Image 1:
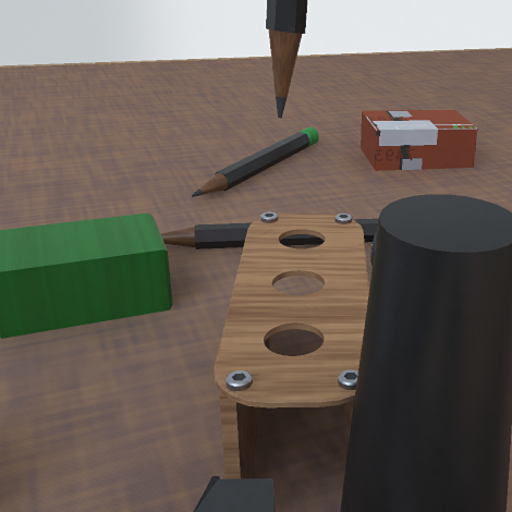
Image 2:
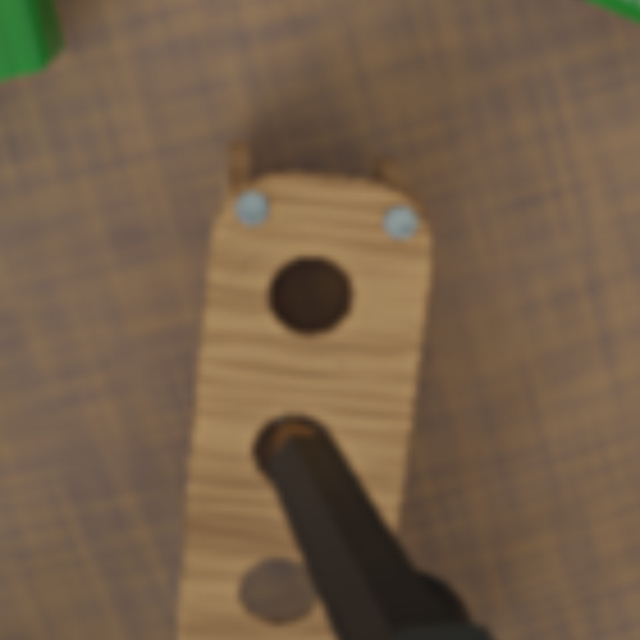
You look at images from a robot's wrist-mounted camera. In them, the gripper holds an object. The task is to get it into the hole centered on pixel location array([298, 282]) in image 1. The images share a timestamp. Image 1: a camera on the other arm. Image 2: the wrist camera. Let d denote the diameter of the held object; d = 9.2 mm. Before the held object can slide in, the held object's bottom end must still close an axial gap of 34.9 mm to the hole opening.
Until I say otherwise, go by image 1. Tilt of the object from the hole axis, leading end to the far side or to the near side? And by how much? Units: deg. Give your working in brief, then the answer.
Leading end at (279, 117)
20 mm back along its center line: (285, 31)
If it were straight, that would be at (278, 32)
The difference has a component of 1.9 px to the far side
At about 0.74 px/mm, that's 1.9 / 0.74 = 2.6 mm
Its tail end leans asin(2.6 / 20) = 7° that way, so its leading end points to the near side
Final answer: 7 deg to the near side
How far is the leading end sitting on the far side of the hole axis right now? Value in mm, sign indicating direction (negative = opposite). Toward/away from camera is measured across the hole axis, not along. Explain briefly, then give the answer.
Image 1: leading end at (279, 117), hole at (298, 282)
Image 2: leading end at (283, 419), hole at (294, 451)
Let g be the gap along the axis, d the offset away from image 1's camera, and s the offset to the right in image 1
s ≈ -3.9 mm
In image 1 it looks 40.1 mm out along the axis: 0.88 g + 0.48 d + 0.01 s = 40.1
In image 2 it looks -4.0 mm out along the axis: 0.41 g - 0.9 d + 0.14 s = -4.0
Solving: g = 34.9 mm, d = 19.7 mm
Final answer: 19.7
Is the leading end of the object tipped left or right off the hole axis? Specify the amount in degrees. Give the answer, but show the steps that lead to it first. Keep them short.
Leading end at (279, 117)
20 mm back along its center line: (285, 31)
If it were straight, that would be at (278, 32)
The difference has a component of 7.2 px right
At about 4.37 px/mm, that's 7.2 / 4.37 = 1.6 mm
Its tail end leans asin(1.6 / 20) = 5° that way, so its leading end points left
Final answer: 5 deg left
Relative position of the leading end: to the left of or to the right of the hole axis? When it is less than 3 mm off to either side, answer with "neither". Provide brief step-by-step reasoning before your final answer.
Leading end at (279, 117), hole at (298, 282)
Gap along the axis ≈ 34.9 mm
Pushed straight in, it lands at (282, 246)
Its miss has a component of 15.5 px left
Scale that way ≈ 4.0 px/mm
Offset = 15.5 / 4.0 = 3.9 mm
Final answer: left
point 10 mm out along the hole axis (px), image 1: (298, 245)
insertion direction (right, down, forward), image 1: [-0.06, 0.89, 0.45]
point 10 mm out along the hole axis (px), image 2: (297, 479)
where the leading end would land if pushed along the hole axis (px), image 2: (273, 327)
